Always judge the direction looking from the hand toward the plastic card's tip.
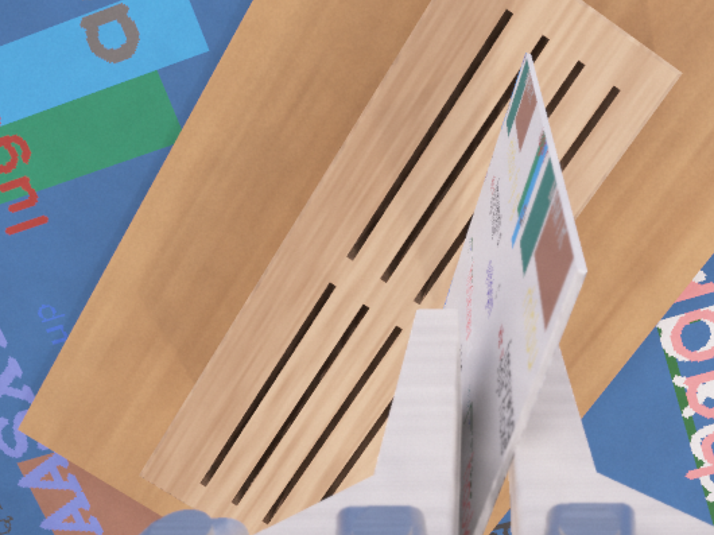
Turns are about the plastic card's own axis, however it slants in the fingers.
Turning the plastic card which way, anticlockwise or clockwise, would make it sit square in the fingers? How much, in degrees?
anticlockwise, 18 deg

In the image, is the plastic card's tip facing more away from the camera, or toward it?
away
